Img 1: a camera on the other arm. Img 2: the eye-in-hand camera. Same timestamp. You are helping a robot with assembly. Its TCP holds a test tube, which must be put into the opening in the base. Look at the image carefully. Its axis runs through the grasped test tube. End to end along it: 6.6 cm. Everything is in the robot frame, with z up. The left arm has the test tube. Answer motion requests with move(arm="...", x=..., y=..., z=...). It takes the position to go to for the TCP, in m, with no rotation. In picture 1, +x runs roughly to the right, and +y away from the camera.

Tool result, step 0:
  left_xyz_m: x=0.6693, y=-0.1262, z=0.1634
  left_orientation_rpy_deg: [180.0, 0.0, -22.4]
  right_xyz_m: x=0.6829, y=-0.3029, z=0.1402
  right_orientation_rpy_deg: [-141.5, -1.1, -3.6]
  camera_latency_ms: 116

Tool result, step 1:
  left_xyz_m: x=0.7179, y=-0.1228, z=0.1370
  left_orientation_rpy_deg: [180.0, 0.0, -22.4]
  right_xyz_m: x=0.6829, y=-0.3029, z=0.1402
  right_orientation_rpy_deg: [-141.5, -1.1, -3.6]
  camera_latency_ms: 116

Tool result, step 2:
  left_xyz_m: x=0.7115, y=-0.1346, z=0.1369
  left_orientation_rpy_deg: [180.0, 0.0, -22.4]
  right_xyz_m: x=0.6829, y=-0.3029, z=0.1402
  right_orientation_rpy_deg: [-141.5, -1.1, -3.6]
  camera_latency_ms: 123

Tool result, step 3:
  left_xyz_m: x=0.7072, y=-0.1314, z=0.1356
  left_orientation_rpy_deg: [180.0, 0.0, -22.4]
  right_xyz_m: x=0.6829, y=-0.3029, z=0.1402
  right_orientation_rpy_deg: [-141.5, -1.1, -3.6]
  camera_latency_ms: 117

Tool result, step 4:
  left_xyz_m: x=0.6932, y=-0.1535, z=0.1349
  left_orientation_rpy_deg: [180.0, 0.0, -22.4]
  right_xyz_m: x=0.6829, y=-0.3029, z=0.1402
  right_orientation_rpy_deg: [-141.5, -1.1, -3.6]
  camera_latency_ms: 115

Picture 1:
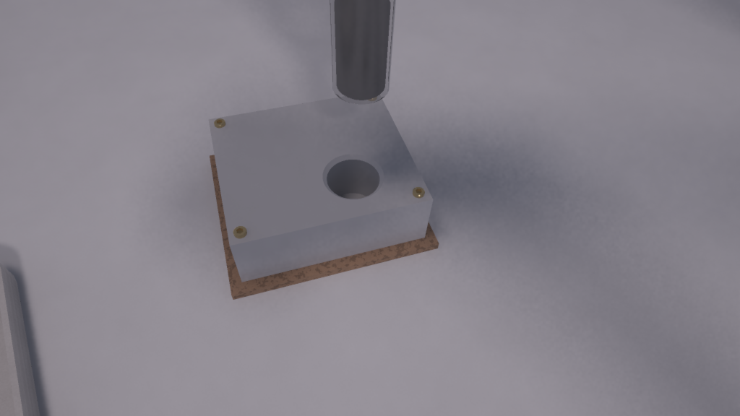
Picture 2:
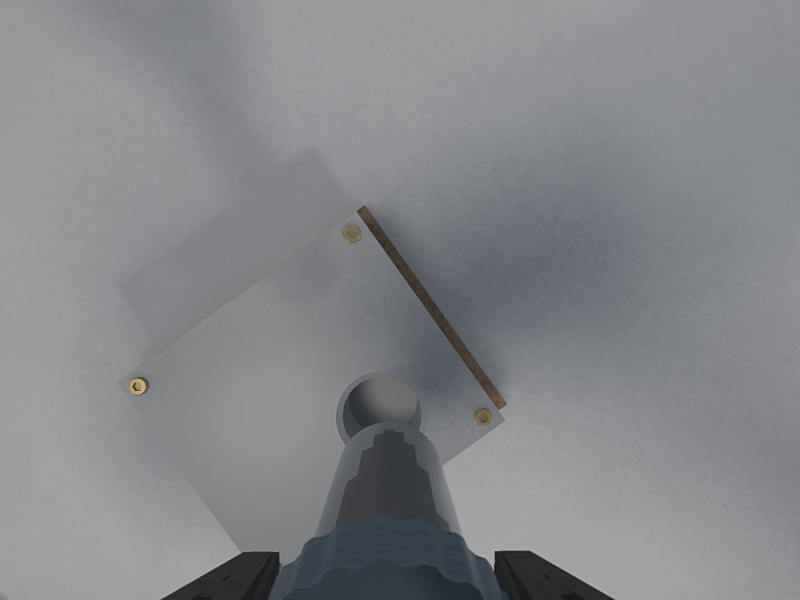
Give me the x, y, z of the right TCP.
x=0.6829, y=-0.3029, z=0.1402

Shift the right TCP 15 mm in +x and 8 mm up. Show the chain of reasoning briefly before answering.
Now at x=0.6829, y=-0.3029, z=0.1402
Move by x=0.0150, y=0.0000, z=0.0080
x: 0.6829 + 0.0150 = 0.6979
y: -0.3029 + 0.0000 = -0.3029
z: 0.1402 + 0.0080 = 0.1482
So: move(arm="right", x=0.6979, y=-0.3029, z=0.1482)

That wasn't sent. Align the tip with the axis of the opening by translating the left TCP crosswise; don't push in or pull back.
move(arm="left", x=0.6908, y=-0.1528, z=0.1349)
